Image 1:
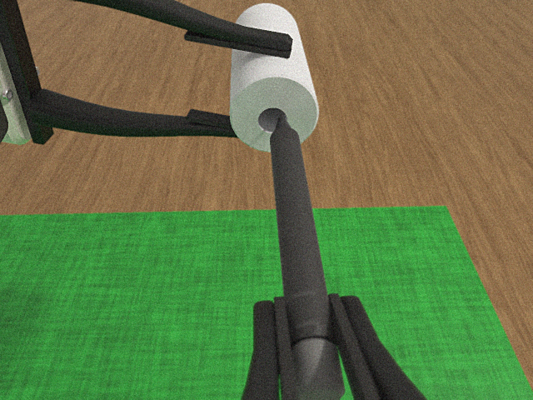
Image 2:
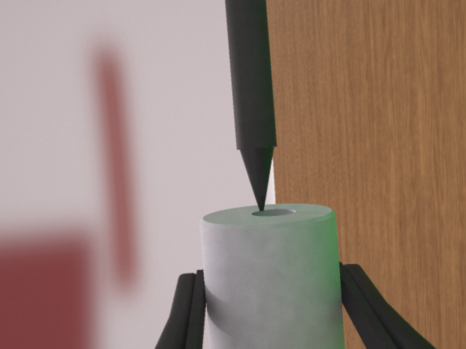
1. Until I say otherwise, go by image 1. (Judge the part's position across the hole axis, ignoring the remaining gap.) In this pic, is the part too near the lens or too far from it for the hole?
Too near
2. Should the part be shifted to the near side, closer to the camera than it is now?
No
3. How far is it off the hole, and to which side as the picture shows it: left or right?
3 mm to the right
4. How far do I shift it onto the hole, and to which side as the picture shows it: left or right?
3 mm to the left
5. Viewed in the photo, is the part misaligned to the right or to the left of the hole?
Right
